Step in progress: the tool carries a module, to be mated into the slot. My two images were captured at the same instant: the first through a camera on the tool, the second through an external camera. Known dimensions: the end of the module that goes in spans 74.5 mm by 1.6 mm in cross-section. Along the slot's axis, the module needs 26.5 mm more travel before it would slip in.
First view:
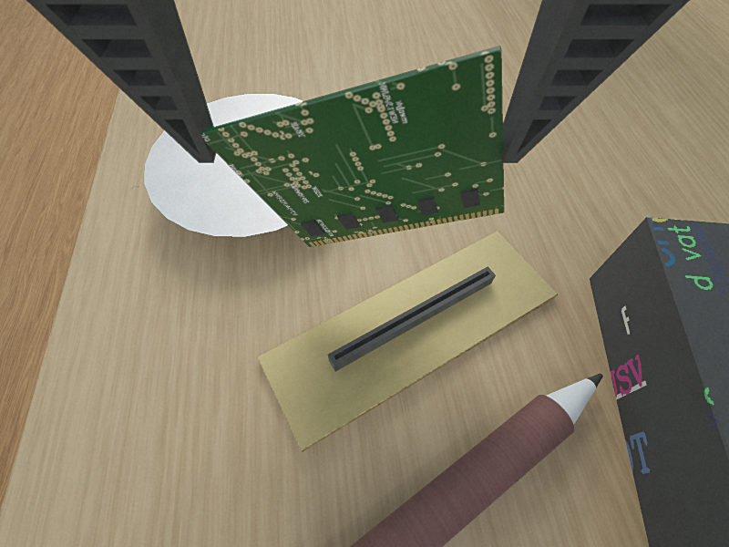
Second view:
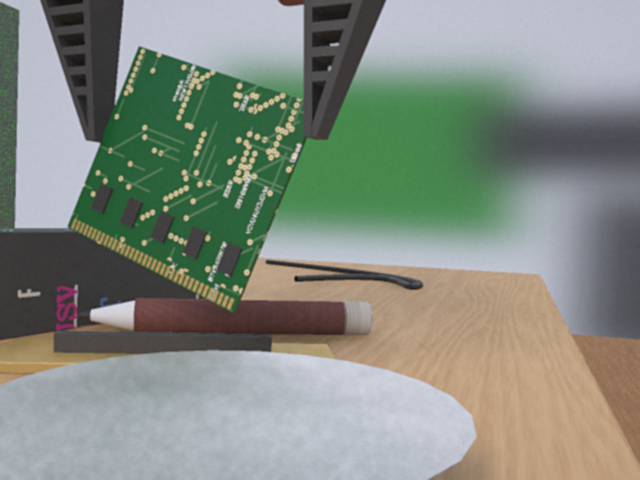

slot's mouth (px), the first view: (416, 312)
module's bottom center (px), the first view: (400, 229)
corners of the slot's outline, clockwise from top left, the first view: (336, 354), (485, 272), (487, 275), (339, 358)
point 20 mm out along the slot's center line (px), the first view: (423, 288)
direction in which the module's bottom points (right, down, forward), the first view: [0.31, 0.38, 0.87]
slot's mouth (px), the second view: (165, 333)
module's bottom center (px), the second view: (145, 267)
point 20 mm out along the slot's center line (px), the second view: (167, 279)
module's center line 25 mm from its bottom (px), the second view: (173, 197)
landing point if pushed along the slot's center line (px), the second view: (143, 346)
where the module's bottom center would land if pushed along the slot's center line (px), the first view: (395, 266)

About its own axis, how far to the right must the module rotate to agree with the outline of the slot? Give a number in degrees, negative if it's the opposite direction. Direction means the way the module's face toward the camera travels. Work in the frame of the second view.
30

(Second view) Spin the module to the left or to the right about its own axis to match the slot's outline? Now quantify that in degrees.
30° right

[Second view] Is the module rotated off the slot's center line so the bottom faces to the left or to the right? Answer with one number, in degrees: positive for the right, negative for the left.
-20

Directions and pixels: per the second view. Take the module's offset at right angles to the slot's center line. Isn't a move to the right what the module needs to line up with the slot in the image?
Yes

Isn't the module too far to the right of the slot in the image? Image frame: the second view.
No

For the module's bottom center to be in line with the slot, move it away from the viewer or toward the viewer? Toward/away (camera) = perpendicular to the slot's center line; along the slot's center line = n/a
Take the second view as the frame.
away

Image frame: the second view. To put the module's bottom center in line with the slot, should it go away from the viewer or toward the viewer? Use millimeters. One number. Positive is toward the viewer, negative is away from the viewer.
-21.7

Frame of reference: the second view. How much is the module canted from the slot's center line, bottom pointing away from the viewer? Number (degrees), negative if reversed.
5

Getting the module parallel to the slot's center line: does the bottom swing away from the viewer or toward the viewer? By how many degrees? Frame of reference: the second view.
5° toward

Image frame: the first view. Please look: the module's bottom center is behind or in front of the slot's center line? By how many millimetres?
19.4 mm behind
